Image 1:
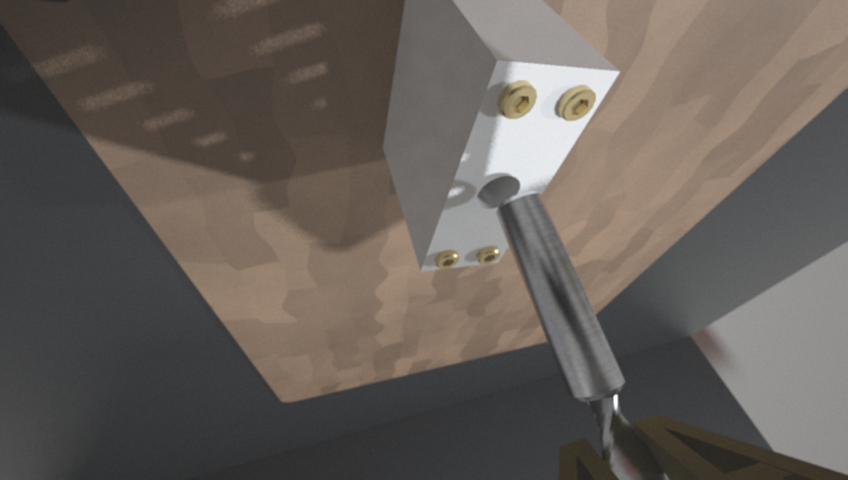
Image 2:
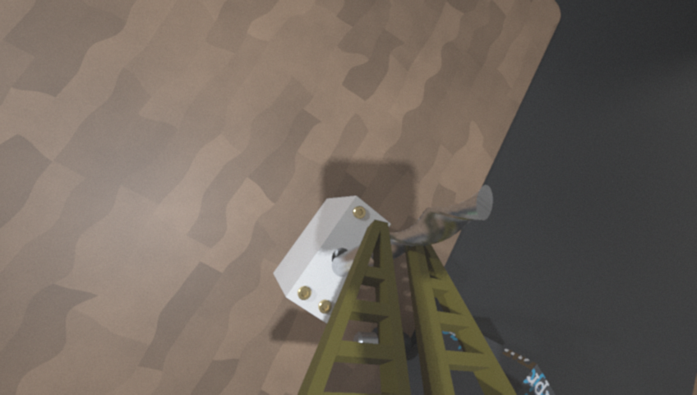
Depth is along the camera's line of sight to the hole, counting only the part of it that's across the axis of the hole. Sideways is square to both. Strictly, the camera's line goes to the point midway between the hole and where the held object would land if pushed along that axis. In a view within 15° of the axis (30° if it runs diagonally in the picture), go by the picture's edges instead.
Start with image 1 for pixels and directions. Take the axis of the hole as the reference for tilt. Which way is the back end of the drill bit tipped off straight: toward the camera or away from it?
The back end is tipped away from the camera.
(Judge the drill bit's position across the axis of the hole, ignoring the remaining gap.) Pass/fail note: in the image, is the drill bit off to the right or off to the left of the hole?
Off to the right
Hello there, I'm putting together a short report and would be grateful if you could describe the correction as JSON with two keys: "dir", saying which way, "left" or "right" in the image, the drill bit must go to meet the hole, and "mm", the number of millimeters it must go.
{"dir": "left", "mm": 2.4}
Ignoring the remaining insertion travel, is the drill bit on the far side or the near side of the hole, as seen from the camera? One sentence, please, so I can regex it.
It is on the near side.
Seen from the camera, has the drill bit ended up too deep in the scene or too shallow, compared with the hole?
Too shallow
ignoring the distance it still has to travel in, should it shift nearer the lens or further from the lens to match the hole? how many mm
further from the lens, 2.4 mm
